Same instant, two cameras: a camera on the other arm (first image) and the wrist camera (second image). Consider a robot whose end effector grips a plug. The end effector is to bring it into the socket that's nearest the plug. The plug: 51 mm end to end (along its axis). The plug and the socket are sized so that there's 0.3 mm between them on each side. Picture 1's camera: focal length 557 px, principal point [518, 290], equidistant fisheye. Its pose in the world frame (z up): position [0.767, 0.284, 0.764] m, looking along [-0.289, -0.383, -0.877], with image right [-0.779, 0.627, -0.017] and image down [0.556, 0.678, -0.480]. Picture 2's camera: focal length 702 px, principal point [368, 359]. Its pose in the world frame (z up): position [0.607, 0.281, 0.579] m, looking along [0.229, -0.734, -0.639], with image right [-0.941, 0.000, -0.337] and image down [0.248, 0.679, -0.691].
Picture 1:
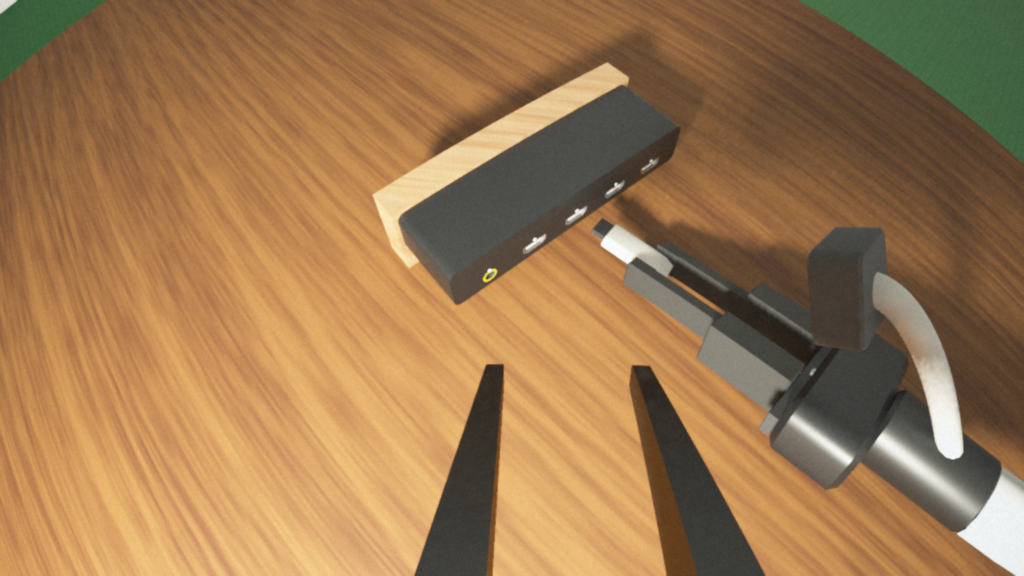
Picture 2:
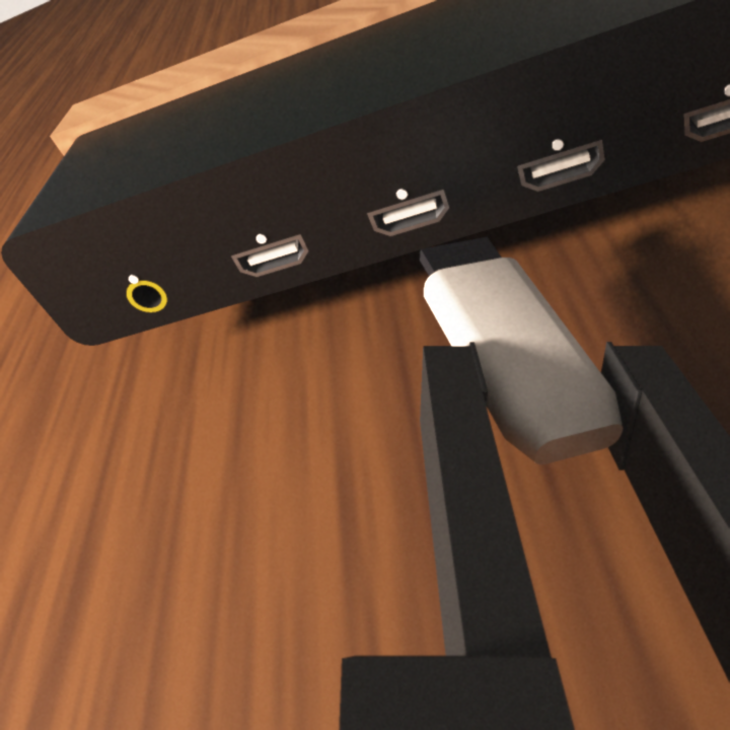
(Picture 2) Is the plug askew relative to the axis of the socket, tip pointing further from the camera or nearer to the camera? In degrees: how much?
Nearer, 5 degrees

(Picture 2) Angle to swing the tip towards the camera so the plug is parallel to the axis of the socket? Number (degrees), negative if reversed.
-5

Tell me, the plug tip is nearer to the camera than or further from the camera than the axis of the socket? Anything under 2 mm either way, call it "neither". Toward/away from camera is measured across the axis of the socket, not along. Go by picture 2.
Further

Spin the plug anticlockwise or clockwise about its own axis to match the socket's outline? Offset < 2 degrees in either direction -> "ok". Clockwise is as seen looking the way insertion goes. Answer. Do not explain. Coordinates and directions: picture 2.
Anticlockwise

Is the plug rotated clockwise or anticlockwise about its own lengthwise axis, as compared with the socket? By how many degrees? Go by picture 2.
Clockwise, 20 degrees

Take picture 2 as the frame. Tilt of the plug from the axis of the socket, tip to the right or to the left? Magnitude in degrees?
Left, 17 degrees

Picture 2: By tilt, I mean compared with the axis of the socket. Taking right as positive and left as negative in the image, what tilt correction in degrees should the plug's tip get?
17°

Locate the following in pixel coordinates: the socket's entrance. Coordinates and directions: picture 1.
[576, 216]

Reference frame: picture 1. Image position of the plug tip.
[596, 225]

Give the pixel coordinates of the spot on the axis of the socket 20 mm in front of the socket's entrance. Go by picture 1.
[599, 238]

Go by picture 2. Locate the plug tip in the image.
[452, 251]

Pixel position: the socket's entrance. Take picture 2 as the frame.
[409, 215]

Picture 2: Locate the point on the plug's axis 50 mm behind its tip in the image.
[577, 442]

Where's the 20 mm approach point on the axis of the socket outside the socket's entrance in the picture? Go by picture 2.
[414, 272]

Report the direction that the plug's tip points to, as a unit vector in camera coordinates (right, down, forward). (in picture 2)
[-0.30, -0.68, 0.67]

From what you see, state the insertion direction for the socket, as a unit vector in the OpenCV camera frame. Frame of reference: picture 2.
[0.00, -0.68, 0.73]

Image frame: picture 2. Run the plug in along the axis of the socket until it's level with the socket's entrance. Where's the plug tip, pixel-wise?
[448, 224]

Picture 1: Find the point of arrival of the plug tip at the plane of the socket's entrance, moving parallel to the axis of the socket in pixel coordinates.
[584, 214]

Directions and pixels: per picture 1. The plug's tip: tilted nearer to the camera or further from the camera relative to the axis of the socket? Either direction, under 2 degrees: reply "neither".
Nearer

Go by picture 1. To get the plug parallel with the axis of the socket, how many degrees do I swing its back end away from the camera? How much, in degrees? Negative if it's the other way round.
-15
